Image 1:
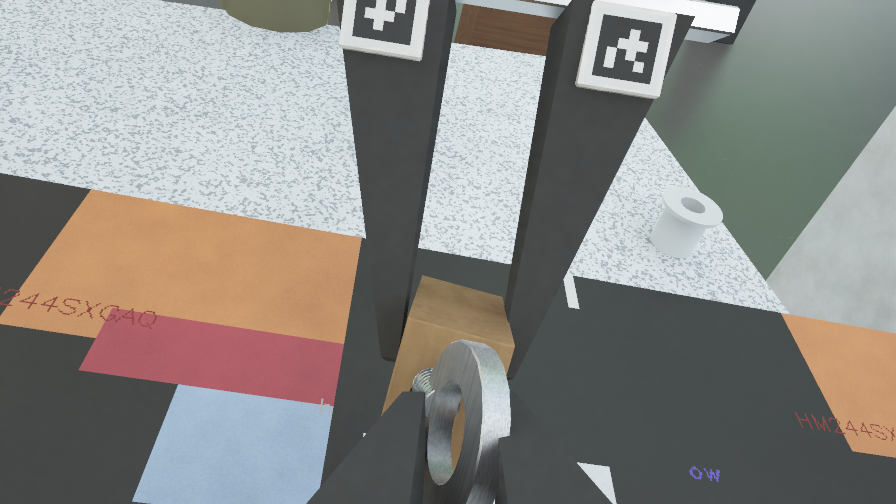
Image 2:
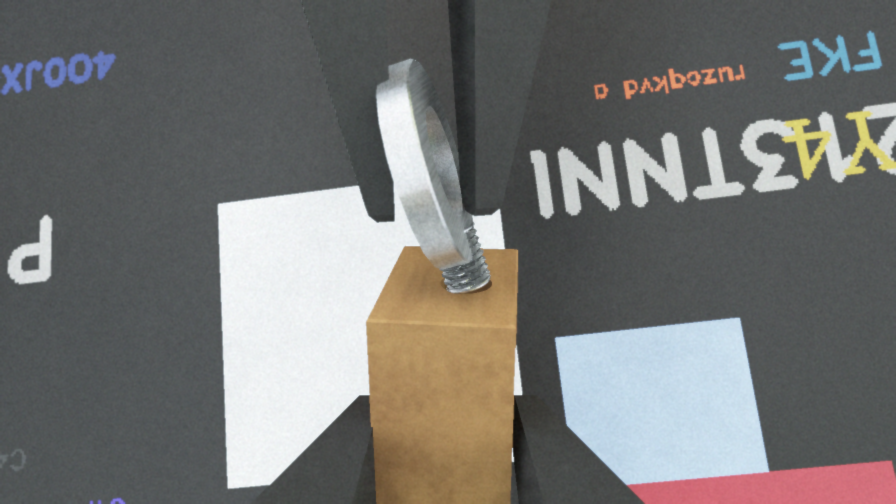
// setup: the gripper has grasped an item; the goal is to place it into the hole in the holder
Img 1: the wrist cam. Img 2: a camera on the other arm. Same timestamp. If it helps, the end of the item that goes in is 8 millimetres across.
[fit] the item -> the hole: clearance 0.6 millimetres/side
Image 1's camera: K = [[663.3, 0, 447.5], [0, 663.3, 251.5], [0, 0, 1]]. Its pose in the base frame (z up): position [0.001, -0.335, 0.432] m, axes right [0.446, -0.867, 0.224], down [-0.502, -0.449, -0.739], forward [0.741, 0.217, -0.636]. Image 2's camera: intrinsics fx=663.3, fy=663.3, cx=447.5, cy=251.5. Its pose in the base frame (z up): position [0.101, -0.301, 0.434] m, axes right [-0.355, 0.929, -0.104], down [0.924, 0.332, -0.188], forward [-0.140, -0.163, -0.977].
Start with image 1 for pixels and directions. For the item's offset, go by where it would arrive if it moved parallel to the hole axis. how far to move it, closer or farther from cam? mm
farther, 3.9 mm

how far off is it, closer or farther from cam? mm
closer, 3.9 mm

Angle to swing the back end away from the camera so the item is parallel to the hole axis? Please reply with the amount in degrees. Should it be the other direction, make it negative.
-2

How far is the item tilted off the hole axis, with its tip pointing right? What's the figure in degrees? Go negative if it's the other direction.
-17

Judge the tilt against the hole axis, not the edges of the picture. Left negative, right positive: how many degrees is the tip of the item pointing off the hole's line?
-17°
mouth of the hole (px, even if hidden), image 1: (429, 399)
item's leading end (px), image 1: (429, 384)
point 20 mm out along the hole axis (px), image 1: (423, 440)
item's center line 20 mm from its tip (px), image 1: (455, 429)
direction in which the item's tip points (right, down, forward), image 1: [-0.26, -0.22, 0.94]
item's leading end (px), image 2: (469, 284)
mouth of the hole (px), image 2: (466, 283)
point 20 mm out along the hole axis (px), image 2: (466, 171)
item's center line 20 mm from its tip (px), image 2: (433, 172)
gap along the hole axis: 1.4 mm
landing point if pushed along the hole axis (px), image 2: (469, 291)
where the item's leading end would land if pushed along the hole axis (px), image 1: (429, 382)

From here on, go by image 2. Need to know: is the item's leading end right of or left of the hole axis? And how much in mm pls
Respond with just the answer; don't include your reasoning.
0.5 mm right

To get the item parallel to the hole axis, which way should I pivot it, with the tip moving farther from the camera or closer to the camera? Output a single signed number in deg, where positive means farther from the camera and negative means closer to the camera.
2

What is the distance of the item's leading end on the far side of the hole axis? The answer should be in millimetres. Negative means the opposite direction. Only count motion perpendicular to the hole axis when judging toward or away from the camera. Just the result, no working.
-3.8

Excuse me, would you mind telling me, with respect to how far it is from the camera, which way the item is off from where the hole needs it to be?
Too near the camera
